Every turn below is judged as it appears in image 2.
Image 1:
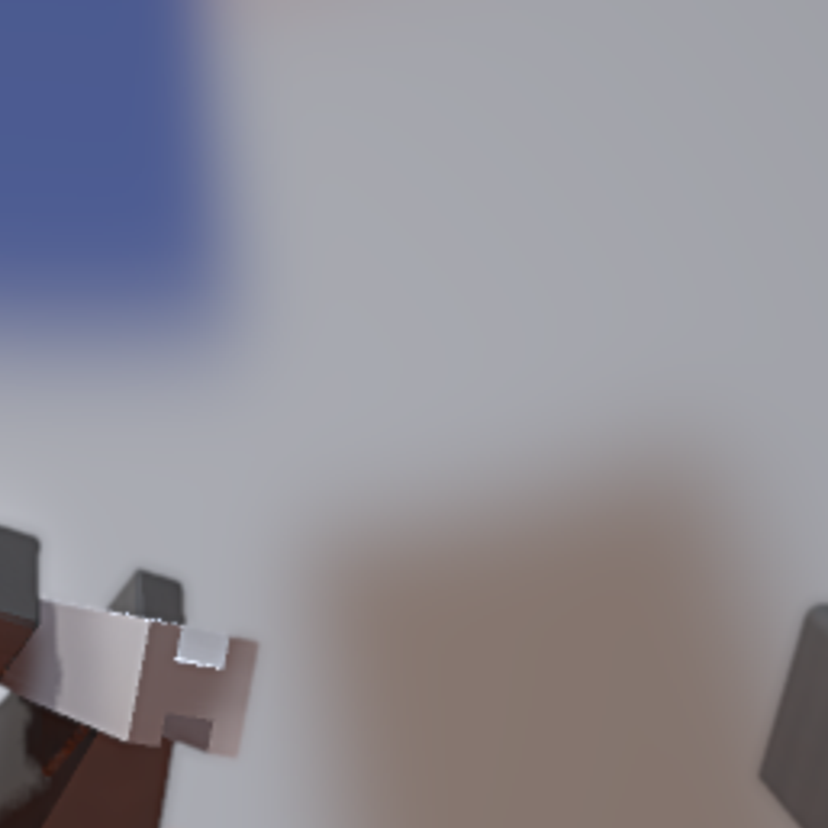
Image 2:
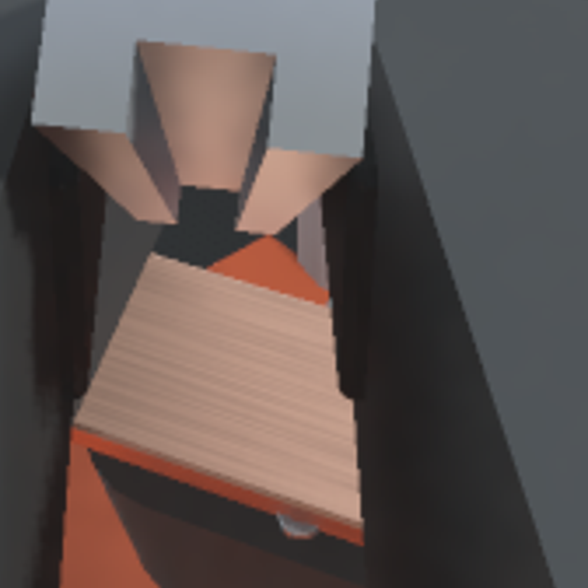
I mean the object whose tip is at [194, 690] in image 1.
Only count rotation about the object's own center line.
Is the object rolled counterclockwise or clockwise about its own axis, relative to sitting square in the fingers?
clockwise
